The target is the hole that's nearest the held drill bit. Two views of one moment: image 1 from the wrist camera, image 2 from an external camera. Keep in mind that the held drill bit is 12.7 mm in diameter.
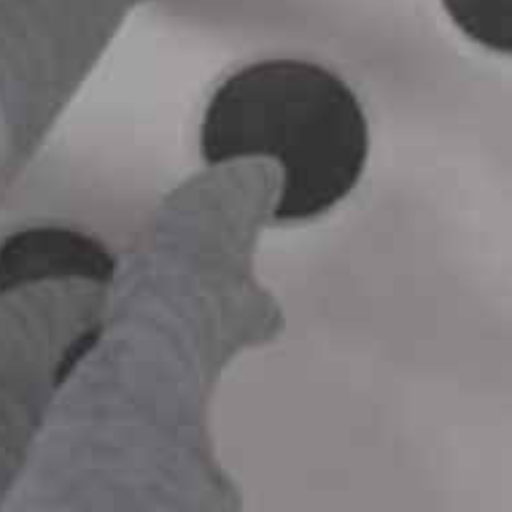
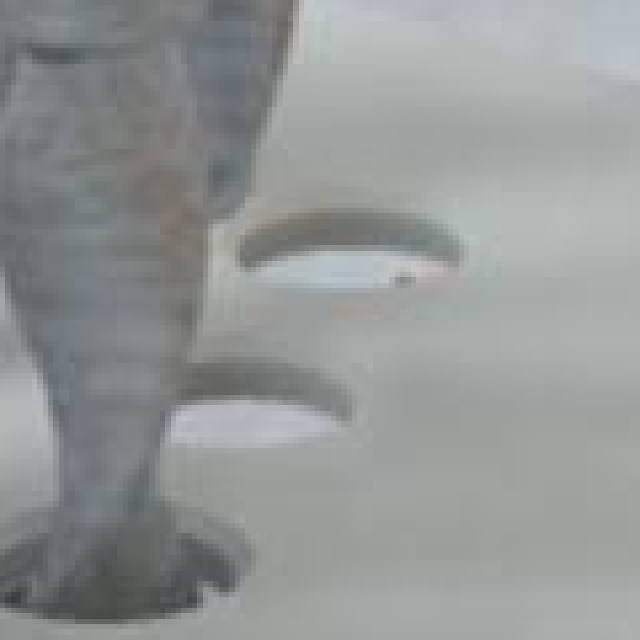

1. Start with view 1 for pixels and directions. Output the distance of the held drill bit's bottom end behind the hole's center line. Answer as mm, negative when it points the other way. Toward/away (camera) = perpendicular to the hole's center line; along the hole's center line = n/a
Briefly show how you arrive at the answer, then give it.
View 1: leading end at [226, 218], hole at [282, 146]
View 2: leading end at [205, 188], hole at [235, 389]
Let g be the gap along the axis, d the offset away from view 1's camera, and s the offset to the right in view 1
s ≈ -2.7 mm
In view 1 it looks 6.5 mm out along the axis: 0.26 g + 0.97 d + 0.02 s = 6.5
In view 2 it looks 12.0 mm out along the axis: 0.92 g - 0.38 d + 0.14 s = 12.0
Solving: g = 14.6 mm, d = 2.8 mm
Answer: 2.8
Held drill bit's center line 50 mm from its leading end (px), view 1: [142, 463]
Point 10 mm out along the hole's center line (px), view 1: [273, 178]
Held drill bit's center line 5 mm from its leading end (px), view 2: [203, 109]
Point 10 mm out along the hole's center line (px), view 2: [232, 237]
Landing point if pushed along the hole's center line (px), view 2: [210, 414]
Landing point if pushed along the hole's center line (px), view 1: [242, 169]
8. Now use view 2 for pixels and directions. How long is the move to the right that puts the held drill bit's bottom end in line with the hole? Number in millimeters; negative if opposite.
1.6
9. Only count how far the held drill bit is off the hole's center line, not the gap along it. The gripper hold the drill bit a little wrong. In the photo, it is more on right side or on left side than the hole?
Left side
